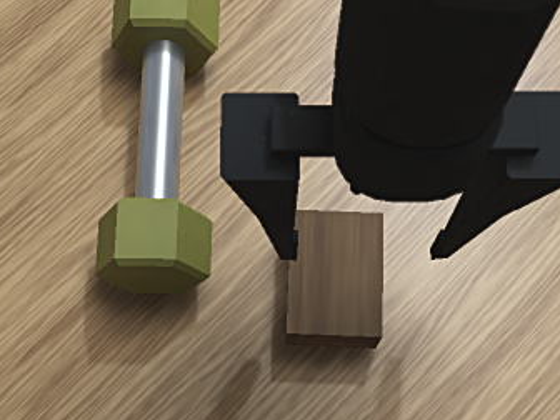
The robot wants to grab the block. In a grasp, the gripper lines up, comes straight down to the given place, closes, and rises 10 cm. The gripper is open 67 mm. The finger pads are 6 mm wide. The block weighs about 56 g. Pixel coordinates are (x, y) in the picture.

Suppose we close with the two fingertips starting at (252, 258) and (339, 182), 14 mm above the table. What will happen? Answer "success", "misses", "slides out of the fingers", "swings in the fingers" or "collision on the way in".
slides out of the fingers
